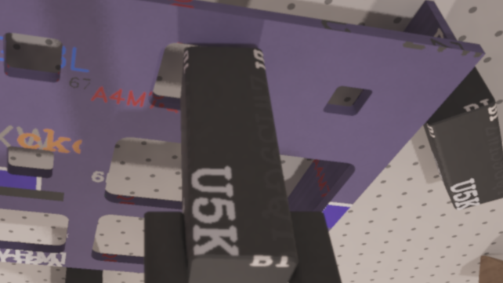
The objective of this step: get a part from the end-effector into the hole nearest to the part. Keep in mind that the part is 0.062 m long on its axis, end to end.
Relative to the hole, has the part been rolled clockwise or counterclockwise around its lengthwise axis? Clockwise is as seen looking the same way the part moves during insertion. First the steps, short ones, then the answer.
Across its leading end, its midline runs from (184, 74) to (254, 76)
Matched to the hole, that would run from (184, 70) to (253, 81)
So it's rolled about 10° counterclockwise
So: counterclockwise

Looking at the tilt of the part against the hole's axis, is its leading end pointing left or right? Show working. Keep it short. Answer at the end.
Leading end at (219, 75)
50 mm back along its center line: (232, 232)
If it were straight, that would be at (241, 233)
The difference has a component of 8.2 px left
At about 4.72 px/mm, that's 8.2 / 4.72 = 1.7 mm
Its tail end leans asin(1.7 / 50) = 2° that way, so its leading end points right
So: right

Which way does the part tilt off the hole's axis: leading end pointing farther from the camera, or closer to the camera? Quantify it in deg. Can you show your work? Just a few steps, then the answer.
Leading end at (219, 75)
50 mm back along its center line: (232, 232)
If it were straight, that would be at (241, 233)
The difference has a component of 1.8 px closer to the camera
At about 2.39 px/mm, that's 1.8 / 2.39 = 0.8 mm
Its tail end leans asin(0.8 / 50) = 1° that way, so its leading end points farther from the camera
So: 1 degree farther

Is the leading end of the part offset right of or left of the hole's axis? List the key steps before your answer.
Leading end at (219, 75), hole at (196, 80)
Gap along the axis ≈ 2.8 mm
Pushed straight in, it lands at (218, 68)
Its miss has a component of 23.1 px right
Scale that way ≈ 3.6 px/mm
Offset = 23.1 / 3.6 = 6.4 mm
So: right

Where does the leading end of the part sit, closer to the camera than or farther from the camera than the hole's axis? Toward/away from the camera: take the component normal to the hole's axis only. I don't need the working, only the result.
closer

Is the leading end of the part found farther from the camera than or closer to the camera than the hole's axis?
closer

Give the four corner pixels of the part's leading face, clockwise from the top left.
(186, 46), (261, 48), (249, 102), (181, 100)

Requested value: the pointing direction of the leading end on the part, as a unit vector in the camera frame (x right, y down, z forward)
[0.04, -0.78, 0.63]
